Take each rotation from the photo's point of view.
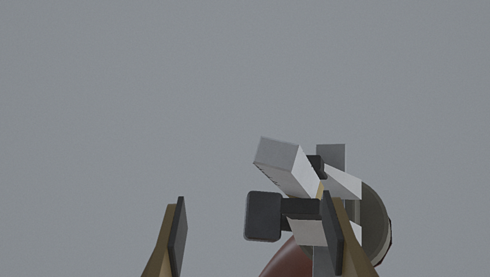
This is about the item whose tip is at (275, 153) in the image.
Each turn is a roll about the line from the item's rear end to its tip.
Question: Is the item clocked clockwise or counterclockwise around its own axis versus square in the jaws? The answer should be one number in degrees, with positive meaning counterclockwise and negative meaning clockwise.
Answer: -14
